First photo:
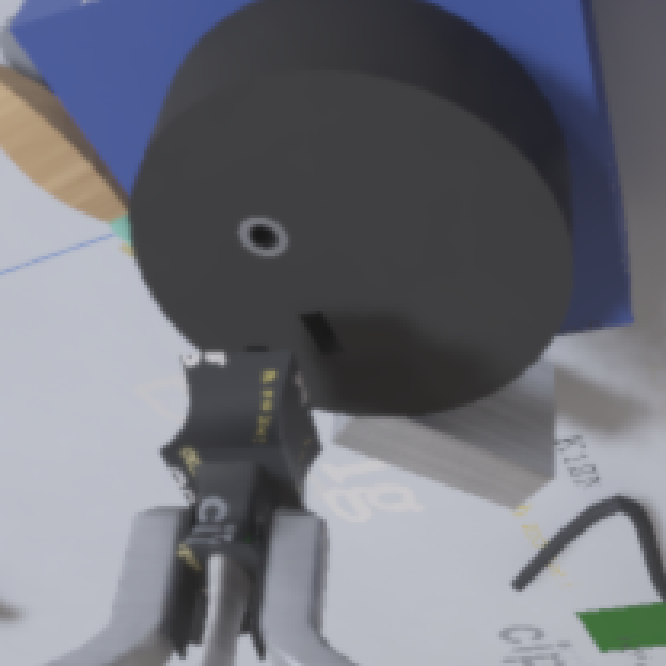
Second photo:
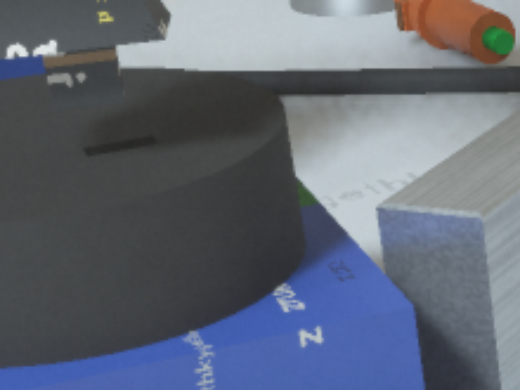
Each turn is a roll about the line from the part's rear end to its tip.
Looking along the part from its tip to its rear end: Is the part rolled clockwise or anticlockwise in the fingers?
Clockwise
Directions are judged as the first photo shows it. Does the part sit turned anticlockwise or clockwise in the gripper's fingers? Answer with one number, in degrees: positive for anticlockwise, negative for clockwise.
5.3
